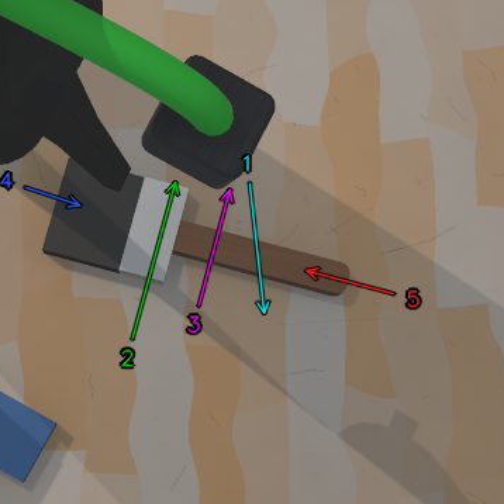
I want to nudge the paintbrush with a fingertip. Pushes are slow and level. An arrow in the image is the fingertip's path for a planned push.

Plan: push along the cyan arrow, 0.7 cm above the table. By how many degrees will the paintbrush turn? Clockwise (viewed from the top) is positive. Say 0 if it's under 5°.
26
